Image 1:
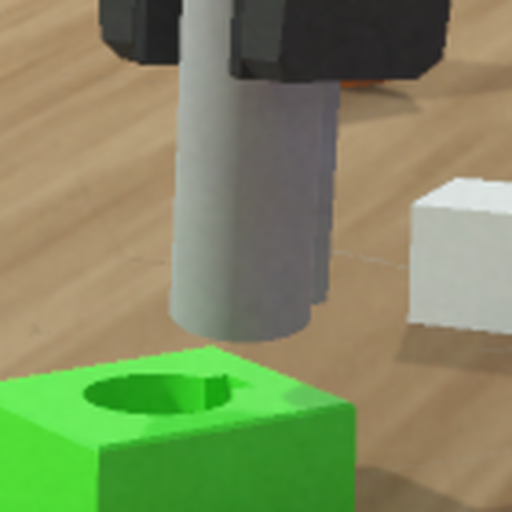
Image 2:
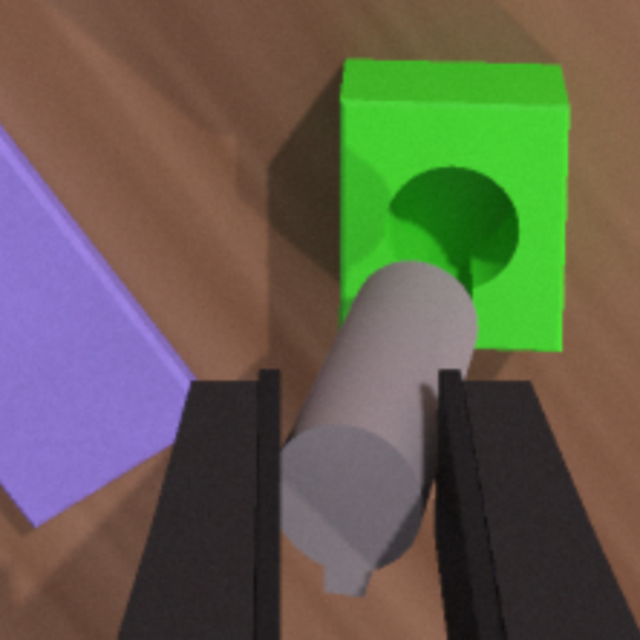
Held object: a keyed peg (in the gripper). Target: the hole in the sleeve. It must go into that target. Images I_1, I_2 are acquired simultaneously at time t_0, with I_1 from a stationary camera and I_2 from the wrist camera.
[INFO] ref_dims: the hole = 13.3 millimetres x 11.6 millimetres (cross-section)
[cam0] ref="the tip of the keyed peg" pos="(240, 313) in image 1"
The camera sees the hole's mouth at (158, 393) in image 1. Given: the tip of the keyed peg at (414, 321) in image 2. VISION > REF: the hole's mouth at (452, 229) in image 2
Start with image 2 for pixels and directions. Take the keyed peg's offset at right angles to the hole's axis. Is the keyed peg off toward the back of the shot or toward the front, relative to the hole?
Toward the back

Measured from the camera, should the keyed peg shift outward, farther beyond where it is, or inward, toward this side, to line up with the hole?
Inward

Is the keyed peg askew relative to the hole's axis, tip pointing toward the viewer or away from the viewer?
away

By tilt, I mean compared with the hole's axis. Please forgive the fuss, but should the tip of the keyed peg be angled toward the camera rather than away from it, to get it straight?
Yes

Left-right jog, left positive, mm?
-3.2 mm

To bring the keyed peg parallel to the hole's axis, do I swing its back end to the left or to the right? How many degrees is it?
right, 9°

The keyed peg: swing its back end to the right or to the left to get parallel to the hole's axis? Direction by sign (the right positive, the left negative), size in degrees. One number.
9
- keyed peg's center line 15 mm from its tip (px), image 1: (249, 133)
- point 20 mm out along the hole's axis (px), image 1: (159, 142)
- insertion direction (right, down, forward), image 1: [0.05, 0.96, 0.28]
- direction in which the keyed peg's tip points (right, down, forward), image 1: [0.06, 0.89, 0.45]
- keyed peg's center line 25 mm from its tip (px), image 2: (354, 475)
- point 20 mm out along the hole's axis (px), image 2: (455, 349)
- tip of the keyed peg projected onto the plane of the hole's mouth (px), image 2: (415, 284)
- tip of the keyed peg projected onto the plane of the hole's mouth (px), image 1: (239, 393)

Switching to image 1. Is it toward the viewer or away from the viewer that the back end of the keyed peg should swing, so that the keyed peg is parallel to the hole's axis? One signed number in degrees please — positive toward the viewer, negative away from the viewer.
-10
